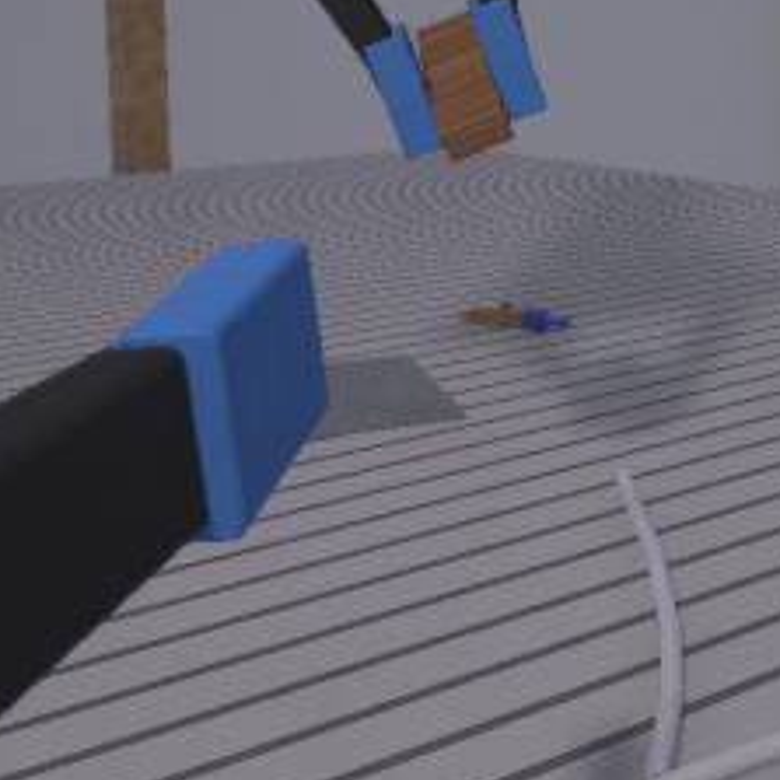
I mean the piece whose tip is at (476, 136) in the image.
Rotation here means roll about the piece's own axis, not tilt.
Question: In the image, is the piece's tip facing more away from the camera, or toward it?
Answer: Toward
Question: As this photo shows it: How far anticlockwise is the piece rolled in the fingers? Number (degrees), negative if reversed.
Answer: +2
